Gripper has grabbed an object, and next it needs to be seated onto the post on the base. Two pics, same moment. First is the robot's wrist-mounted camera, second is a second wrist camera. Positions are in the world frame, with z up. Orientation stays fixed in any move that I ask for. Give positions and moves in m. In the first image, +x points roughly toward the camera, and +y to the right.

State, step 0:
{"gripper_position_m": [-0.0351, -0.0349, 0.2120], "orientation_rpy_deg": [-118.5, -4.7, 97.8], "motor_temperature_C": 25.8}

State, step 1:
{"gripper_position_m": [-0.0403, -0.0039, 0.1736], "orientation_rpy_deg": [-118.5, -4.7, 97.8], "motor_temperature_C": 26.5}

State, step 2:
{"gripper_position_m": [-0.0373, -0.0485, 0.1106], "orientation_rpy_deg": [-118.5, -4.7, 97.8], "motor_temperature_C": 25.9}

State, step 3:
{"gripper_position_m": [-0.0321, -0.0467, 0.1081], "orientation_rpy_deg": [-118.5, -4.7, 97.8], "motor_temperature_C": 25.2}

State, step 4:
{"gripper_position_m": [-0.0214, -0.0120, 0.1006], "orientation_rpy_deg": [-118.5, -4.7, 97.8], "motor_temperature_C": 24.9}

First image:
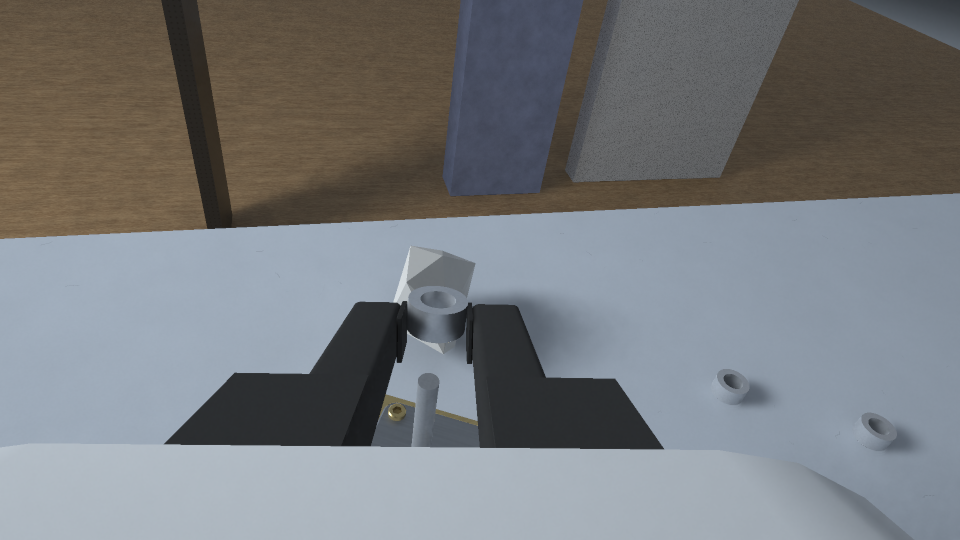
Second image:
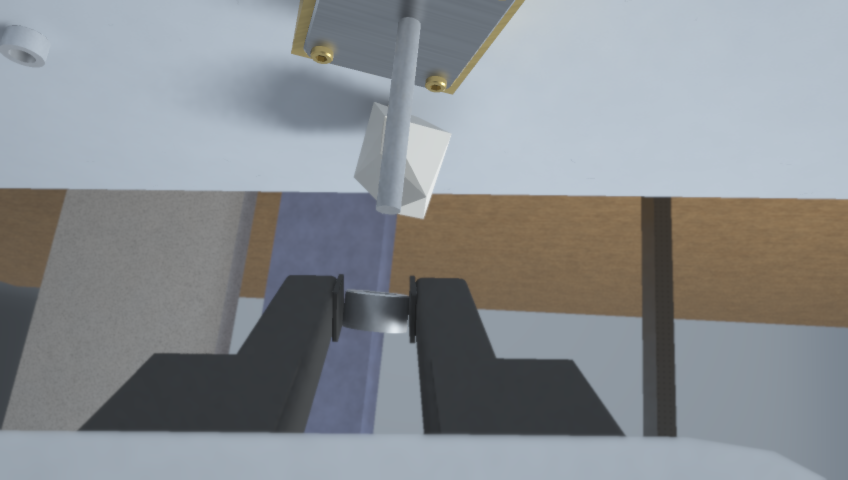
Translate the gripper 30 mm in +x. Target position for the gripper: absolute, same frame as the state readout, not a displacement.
[0.0086, -0.0120, 0.1006]
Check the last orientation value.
[-118.5, -4.7, 97.8]
